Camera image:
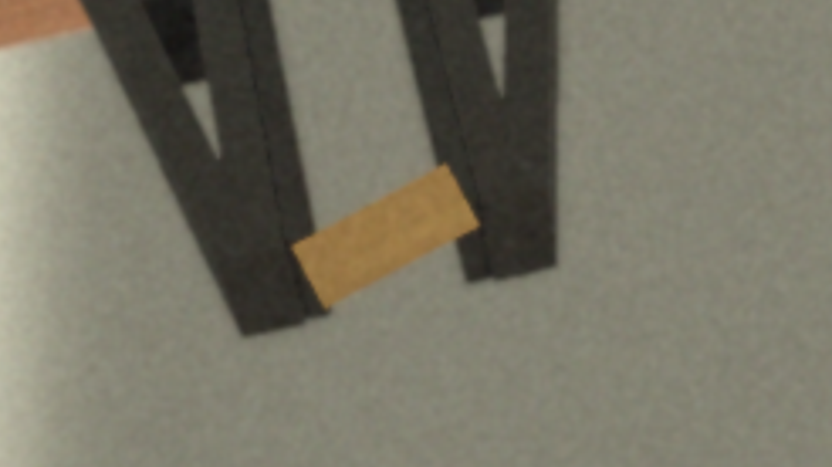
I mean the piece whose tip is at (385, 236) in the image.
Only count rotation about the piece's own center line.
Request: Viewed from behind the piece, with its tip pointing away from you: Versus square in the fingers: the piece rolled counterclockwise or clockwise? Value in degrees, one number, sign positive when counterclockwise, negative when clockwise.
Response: -16
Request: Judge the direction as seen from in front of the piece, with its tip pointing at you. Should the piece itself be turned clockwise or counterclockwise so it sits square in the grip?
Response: Clockwise
